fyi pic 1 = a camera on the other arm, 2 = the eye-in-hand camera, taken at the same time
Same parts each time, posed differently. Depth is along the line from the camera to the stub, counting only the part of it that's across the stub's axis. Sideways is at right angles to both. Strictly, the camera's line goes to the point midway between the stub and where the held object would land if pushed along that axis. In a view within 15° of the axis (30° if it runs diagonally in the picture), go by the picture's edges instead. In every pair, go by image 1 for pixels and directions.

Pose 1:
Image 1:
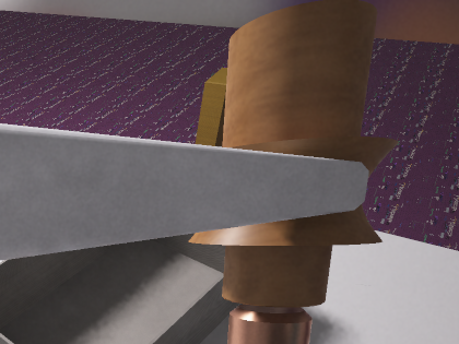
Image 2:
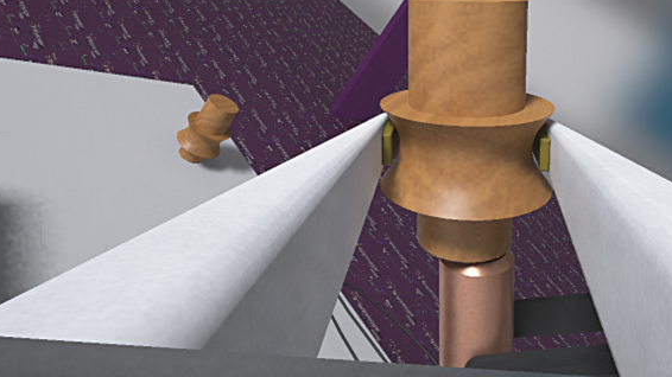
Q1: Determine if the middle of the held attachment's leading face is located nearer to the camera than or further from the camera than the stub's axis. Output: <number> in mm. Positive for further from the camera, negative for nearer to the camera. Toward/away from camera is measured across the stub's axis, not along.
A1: 3.4
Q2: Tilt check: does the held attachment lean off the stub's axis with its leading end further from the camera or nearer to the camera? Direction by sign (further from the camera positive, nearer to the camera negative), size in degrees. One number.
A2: 1
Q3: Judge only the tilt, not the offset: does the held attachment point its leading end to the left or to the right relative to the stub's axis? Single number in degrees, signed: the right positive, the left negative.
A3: 0
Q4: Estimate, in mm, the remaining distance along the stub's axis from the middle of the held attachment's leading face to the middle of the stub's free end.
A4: 1.8 mm

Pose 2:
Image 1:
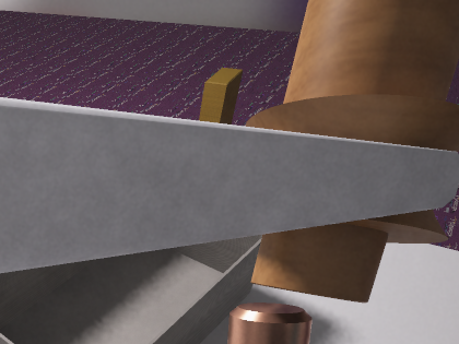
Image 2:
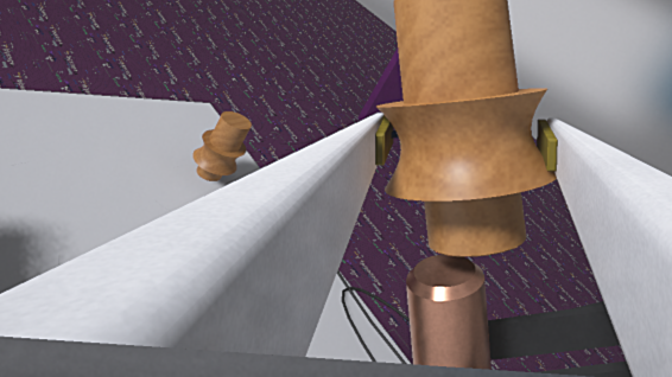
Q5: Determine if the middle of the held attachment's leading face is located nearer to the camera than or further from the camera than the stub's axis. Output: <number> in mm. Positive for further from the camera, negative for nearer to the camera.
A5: -5.7
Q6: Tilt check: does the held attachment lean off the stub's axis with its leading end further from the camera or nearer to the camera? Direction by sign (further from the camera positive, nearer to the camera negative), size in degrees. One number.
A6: -7
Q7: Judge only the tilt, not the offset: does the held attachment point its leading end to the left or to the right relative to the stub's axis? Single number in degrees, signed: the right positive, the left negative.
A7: -8
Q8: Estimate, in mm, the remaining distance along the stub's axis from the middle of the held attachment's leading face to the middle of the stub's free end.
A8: 5.1 mm

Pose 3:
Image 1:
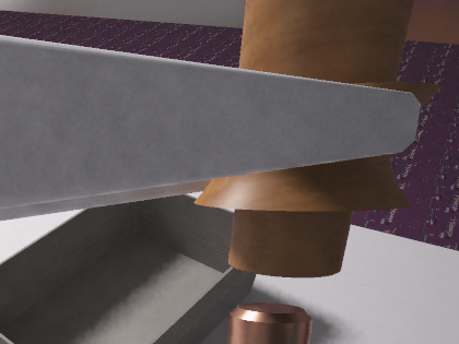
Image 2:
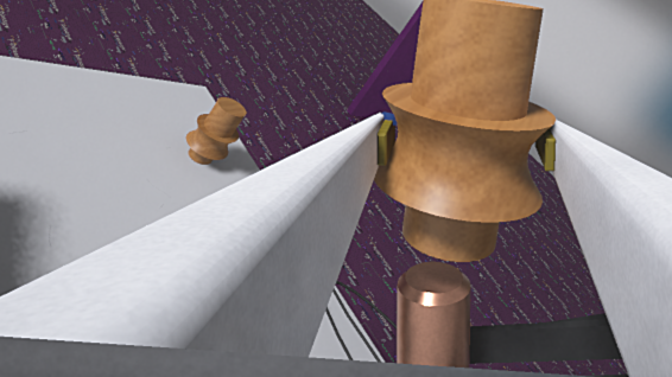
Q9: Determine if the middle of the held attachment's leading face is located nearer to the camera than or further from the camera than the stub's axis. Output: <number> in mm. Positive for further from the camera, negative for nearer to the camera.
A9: -3.3
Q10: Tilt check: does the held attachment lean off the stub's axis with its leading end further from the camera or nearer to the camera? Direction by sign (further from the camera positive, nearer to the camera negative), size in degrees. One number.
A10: 7
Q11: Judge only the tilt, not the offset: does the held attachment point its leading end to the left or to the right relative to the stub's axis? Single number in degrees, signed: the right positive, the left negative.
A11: -3
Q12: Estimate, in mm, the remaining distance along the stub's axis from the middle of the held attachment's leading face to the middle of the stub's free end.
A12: 10.9 mm

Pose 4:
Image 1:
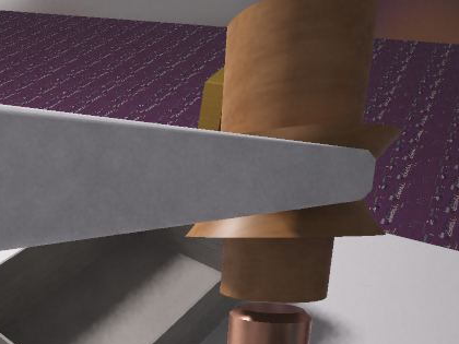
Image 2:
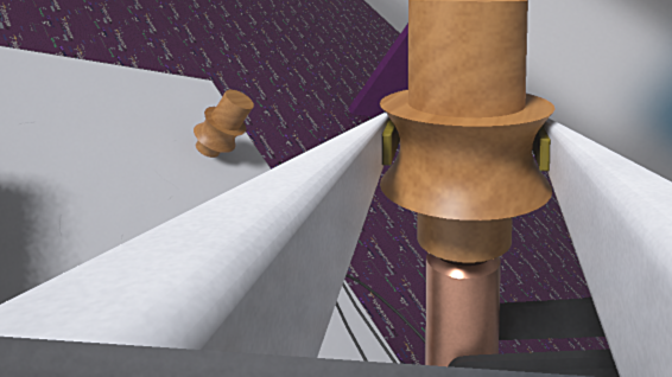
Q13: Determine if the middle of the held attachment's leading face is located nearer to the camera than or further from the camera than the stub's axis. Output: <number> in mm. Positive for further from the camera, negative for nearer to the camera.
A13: -0.2
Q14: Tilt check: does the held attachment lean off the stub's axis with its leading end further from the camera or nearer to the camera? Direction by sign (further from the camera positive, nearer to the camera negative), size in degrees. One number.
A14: 0
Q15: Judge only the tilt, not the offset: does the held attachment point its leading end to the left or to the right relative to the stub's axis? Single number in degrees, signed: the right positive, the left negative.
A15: 0
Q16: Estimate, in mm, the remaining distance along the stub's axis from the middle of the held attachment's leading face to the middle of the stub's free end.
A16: 3.4 mm
